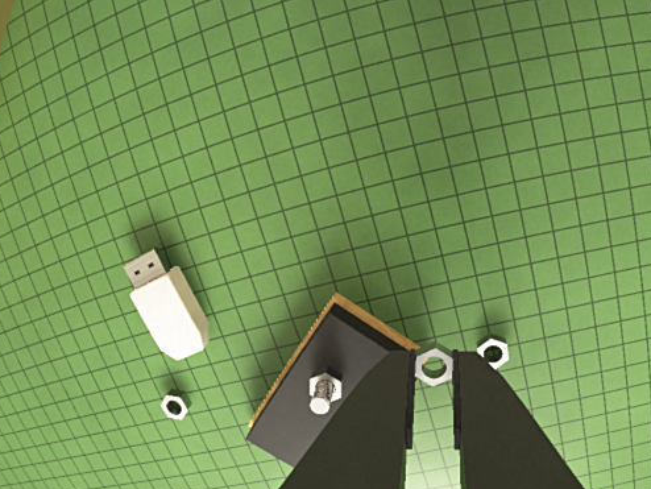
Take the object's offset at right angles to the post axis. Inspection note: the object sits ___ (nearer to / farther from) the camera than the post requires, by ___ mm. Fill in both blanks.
Nearer to, 25 mm

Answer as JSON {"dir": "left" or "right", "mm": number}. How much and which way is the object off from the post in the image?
{"dir": "right", "mm": 29}

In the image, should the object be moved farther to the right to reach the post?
No
